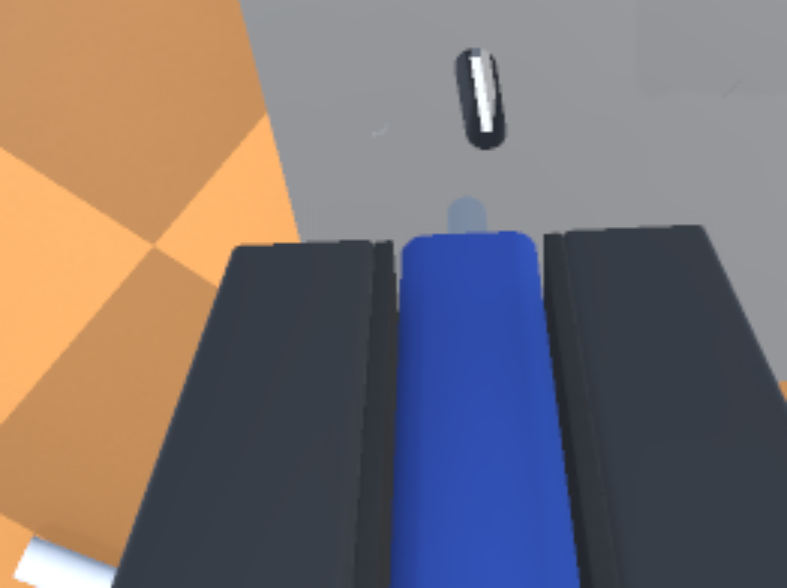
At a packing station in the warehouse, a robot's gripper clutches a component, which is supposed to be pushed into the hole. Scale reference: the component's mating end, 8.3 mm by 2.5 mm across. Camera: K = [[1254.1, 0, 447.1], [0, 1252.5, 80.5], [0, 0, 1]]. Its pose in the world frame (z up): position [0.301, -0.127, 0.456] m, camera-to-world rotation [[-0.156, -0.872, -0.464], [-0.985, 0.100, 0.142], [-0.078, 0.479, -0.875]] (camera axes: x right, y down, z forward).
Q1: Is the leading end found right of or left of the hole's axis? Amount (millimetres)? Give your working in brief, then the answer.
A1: Leading end at [468, 247], hole at [480, 100]
Gap along the axis ≈ 16.9 mm
Pushed straight in, it lands at [482, 118]
Its miss has a component of 3.4 px right
Scale that way ≈ 12.94 px/mm
Offset = 3.4 / 12.94 = 0.3 mm
So: 0.3 mm right

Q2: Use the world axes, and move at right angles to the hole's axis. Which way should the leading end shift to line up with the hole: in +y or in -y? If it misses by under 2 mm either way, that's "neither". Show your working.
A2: Move right ≈ -0.3 mm, along [-0.23, -0.97, 0.00]
Move away from the camera ≈ -1.6 mm, along [-0.97, 0.23, 0.00]
y: -0.3 × -0.97 + -1.6 × 0.23 = -0.1 mm
So: neither

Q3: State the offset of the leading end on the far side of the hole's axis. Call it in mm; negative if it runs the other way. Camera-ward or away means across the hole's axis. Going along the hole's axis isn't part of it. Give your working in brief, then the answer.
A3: Leading end at [468, 247], hole at [480, 100]
Gap along the axis ≈ 16.9 mm
Pushed straight in, it lands at [482, 118]
Its miss has a component of 17.8 px away from the camera
Scale that way ≈ 11.18 px/mm
Offset = 17.8 / 11.18 = 1.6 mm
So: 1.6

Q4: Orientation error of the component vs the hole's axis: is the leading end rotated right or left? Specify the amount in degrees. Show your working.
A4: Leading end at [468, 247]
20 mm back along its center line: [479, 473]
If it were straight, that would be at [444, 476]
The difference has a component of 34.2 px right
At about 19.31 px/mm, that's 34.2 / 19.31 = 1.8 mm
Its tail end leans asin(1.8 / 20) = 5° that way, so its leading end points left
So: 5 deg left

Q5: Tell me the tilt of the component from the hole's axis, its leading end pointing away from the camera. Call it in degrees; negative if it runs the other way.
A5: 1

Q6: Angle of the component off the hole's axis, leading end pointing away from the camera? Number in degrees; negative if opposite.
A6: 1

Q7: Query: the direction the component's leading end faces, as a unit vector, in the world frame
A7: [0.00, 0.09, -1.00]

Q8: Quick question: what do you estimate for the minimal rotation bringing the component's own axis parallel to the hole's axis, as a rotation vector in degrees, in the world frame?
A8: [-5, 0, 0]

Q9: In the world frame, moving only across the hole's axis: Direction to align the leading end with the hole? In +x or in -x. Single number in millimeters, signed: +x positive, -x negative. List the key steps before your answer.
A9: Move right ≈ -0.3 mm, along [-0.23, -0.97, 0.00]
Move away from the camera ≈ -1.6 mm, along [-0.97, 0.23, 0.00]
x: -0.3 × -0.23 + -1.6 × -0.97 = 1.6 mm
So: 1.6
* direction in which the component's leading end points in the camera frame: [-0.01, -0.47, 0.88]
